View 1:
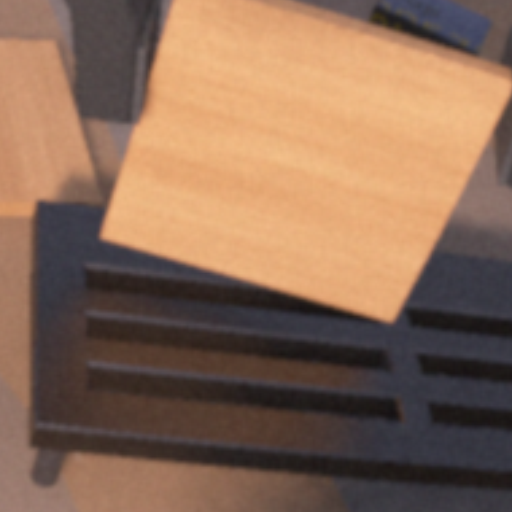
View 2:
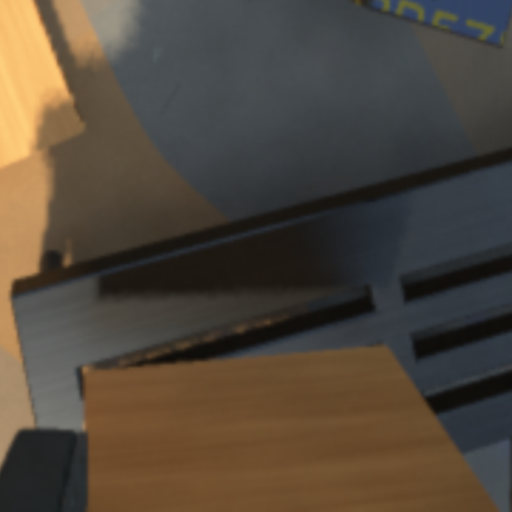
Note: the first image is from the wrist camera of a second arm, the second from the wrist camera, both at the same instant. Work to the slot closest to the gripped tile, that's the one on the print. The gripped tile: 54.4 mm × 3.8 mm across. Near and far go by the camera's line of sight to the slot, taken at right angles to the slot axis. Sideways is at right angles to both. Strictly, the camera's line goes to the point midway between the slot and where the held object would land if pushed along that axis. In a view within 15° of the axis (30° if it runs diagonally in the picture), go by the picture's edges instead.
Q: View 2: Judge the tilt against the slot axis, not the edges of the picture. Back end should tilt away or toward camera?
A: away
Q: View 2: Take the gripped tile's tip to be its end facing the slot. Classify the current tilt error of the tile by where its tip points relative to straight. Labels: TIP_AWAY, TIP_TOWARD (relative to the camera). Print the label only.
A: TIP_AWAY
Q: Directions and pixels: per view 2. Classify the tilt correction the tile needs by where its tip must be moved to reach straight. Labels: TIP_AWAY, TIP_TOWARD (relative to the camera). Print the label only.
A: TIP_TOWARD
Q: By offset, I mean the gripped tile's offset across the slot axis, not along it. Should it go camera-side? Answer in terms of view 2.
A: Yes.
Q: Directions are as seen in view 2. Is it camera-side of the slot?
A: No.
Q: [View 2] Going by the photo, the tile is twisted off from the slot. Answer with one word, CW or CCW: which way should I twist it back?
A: CCW
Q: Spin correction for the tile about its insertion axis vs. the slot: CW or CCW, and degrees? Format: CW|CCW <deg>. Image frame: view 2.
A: CCW 12
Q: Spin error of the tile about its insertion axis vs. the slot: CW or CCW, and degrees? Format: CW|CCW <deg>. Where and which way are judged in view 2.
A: CW 12
